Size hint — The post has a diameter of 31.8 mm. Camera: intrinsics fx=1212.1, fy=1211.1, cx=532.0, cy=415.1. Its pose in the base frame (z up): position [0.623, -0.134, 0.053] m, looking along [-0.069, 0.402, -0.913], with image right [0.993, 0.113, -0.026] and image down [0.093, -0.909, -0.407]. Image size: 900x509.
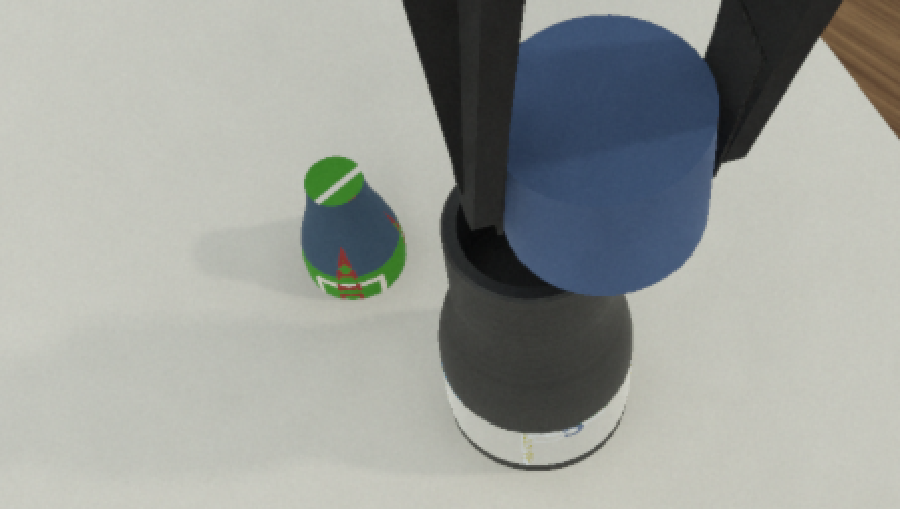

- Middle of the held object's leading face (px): (604, 205)
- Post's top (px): (530, 222)
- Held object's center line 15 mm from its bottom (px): (602, 153)
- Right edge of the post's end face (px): (617, 221)
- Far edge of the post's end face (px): (531, 150)
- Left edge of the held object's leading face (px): (502, 209)
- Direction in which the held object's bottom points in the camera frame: [0.08, 0.39, 0.92]
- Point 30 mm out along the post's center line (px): (524, 113)
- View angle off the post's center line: 33 degrees
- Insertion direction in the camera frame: [0.03, 0.41, 0.91]
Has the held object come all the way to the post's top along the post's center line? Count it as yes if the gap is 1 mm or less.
No
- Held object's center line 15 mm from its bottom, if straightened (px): (607, 152)
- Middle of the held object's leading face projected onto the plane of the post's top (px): (603, 223)
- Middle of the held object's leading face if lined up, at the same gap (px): (529, 204)
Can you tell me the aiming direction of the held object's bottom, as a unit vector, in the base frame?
[0.05, 0.02, -1.00]
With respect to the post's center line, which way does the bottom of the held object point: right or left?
Right
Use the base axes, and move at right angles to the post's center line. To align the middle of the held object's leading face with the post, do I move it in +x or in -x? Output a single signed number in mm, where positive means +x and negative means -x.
-12.8
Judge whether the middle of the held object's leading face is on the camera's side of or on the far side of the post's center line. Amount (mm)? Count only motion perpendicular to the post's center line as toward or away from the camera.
0.3 mm to the camera's side
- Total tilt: 3 degrees
